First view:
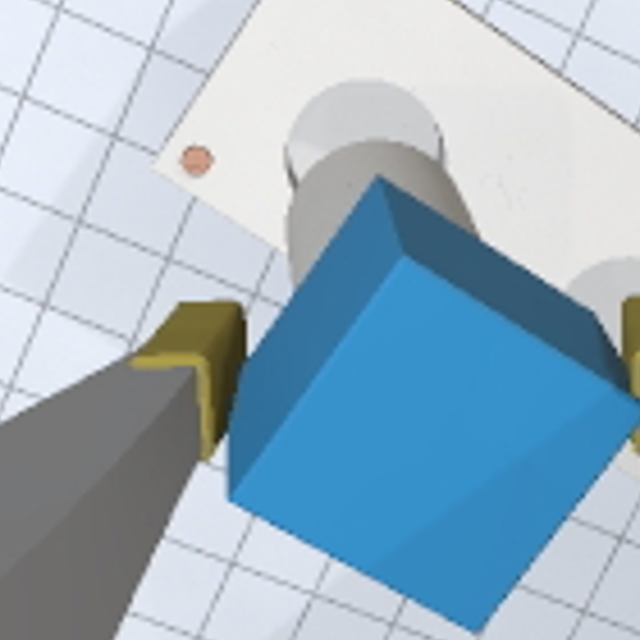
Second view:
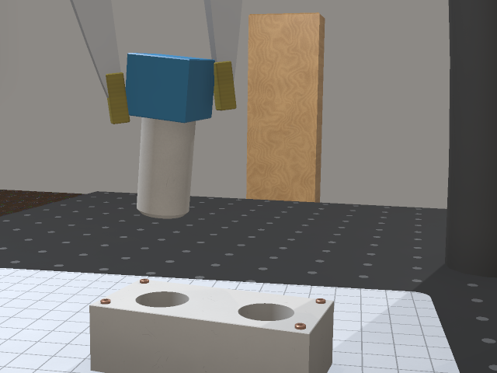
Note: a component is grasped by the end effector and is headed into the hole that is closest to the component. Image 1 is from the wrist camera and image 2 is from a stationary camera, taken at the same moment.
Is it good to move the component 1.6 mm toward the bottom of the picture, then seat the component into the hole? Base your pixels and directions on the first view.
Not yet. That move goes the wrong way. Tilt the component's back end 3° left and 6° toward the top of the picture, pivoting on its tip. Move the component 1.6 mm toward the top of the picture. Then guide it straight in.
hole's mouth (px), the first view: (365, 158)
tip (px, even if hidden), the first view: (375, 223)
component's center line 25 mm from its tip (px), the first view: (393, 284)
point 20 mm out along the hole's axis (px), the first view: (369, 181)
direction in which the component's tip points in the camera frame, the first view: [-0.16, -0.36, 0.92]
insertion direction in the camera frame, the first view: [-0.11, -0.27, 0.96]
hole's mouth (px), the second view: (162, 299)
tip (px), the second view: (162, 212)
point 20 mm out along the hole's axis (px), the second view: (162, 259)
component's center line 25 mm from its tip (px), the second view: (166, 161)
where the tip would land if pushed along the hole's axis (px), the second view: (163, 300)
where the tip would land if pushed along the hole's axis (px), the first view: (366, 168)

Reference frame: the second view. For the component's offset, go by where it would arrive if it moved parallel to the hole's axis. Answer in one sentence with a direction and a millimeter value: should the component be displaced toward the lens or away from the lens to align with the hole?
It should be displaced 1.5 mm away from the lens.

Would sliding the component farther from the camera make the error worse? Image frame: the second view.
No
